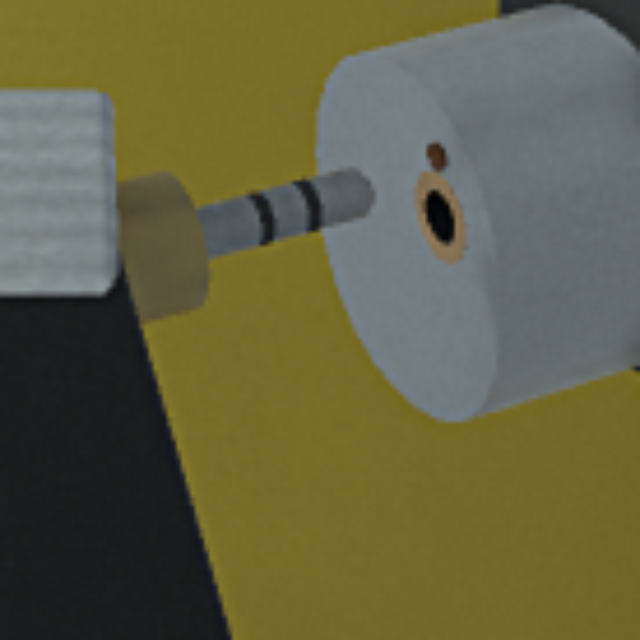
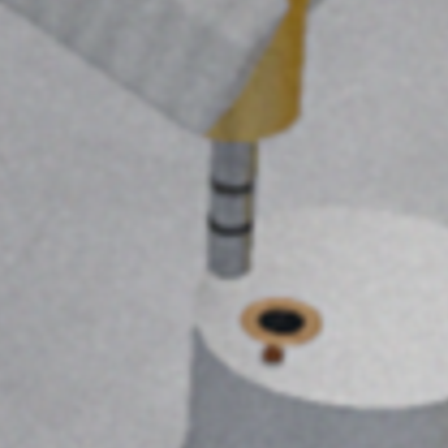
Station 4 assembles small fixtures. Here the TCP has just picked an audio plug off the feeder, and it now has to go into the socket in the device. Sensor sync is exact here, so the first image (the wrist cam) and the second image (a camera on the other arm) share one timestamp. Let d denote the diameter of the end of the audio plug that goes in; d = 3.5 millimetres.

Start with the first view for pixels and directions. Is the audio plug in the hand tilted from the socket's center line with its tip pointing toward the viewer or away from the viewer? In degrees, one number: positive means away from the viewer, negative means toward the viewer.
2

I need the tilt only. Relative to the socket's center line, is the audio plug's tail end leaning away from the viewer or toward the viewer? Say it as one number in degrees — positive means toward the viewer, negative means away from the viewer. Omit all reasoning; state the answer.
2

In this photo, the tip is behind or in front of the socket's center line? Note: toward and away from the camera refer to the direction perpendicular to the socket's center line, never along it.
in front

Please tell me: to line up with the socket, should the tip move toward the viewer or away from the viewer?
away

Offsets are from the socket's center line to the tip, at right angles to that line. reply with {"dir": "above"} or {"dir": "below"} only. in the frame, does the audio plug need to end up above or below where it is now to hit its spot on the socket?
{"dir": "below"}

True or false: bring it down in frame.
True

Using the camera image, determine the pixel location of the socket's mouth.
(440, 217)

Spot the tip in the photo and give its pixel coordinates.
(364, 190)

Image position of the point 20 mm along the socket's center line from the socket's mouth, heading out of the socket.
(185, 289)

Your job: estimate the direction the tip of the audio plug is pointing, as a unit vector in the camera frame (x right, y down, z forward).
[0.92, -0.22, 0.33]

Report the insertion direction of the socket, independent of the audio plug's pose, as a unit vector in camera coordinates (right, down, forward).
[0.92, -0.24, 0.30]

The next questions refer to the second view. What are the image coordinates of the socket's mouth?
(281, 321)

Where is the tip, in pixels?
(228, 271)

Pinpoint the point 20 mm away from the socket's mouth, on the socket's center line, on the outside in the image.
(303, 96)

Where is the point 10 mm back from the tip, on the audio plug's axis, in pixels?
(234, 156)

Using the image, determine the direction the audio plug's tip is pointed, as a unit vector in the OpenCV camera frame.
[0.01, 0.68, 0.73]

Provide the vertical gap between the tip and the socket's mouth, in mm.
8.1

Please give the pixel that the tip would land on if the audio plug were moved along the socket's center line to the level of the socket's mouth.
(222, 358)

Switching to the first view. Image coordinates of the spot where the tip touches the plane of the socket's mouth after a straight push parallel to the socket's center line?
(468, 161)
